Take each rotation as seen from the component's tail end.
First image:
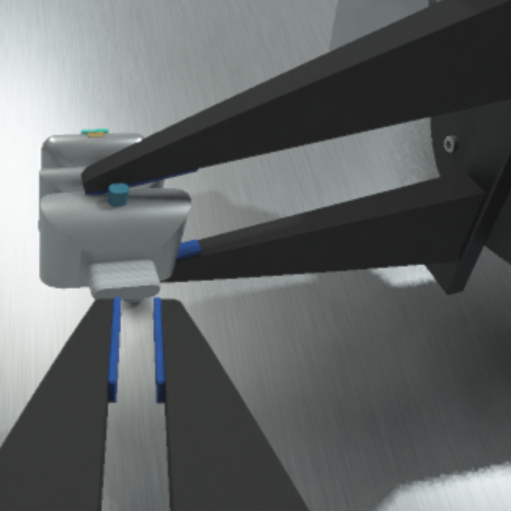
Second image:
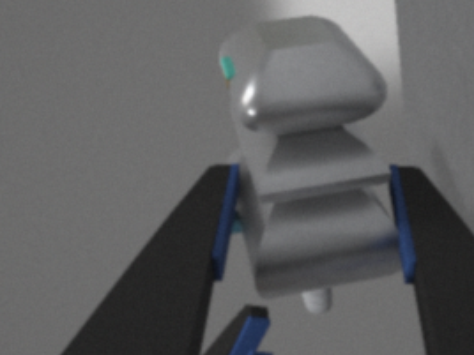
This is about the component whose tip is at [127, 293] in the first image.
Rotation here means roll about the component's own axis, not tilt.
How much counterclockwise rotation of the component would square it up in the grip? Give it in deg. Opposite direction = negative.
-14
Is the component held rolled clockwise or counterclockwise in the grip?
Counterclockwise
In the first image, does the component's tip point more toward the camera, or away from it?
Toward
